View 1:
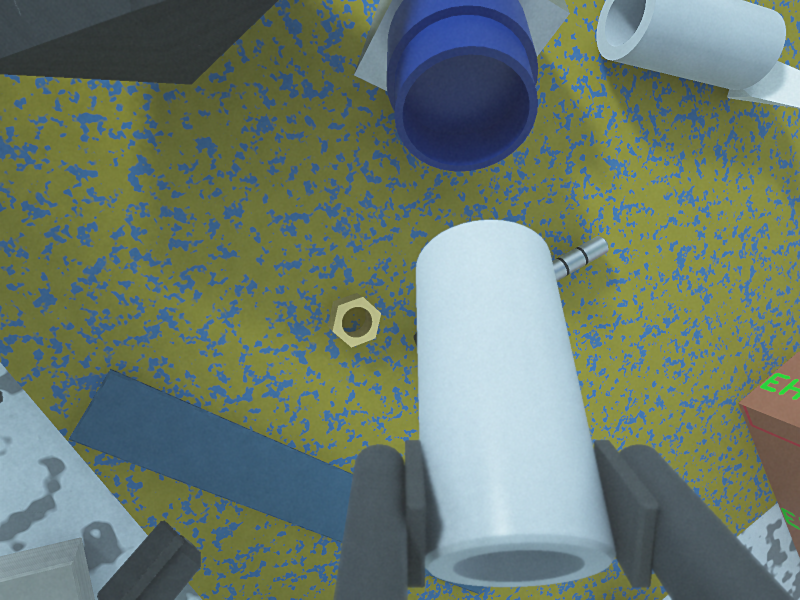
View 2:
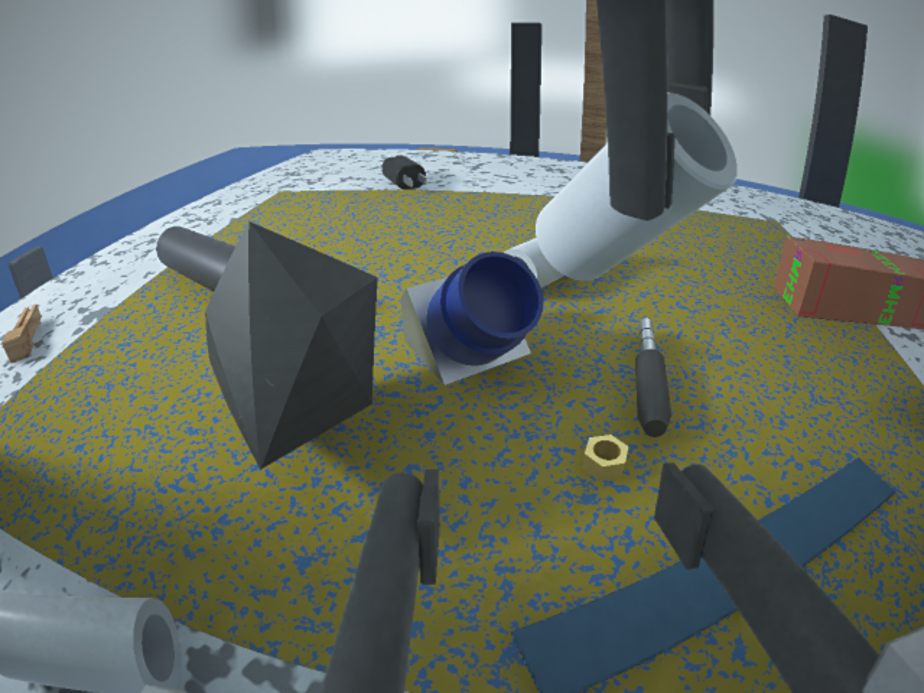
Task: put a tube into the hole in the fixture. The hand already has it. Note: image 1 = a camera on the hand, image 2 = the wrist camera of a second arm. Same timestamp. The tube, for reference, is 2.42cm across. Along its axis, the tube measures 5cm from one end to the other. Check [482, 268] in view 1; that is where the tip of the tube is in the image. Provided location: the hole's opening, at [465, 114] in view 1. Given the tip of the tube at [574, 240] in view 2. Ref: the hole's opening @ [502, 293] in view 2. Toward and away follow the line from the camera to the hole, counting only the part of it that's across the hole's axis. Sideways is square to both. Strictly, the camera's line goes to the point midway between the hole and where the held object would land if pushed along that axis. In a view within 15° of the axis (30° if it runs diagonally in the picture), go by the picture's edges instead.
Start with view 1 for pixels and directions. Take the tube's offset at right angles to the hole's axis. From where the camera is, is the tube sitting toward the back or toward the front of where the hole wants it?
back
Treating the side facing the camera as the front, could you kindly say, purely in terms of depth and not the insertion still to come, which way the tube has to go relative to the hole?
Toward the front
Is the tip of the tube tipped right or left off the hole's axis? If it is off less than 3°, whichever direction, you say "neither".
neither
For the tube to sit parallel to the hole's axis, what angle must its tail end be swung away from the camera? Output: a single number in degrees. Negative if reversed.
0
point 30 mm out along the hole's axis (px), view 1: [476, 205]
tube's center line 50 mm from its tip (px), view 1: [517, 565]
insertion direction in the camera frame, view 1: [0.00, -0.79, 0.62]
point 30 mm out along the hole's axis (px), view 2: [543, 257]
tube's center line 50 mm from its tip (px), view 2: [697, 137]
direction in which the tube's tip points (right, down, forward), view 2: [-0.34, 0.27, 0.90]
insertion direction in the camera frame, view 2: [-0.34, 0.27, 0.90]
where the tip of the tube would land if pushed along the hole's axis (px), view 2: [506, 297]
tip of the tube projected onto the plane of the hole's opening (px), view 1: [465, 122]
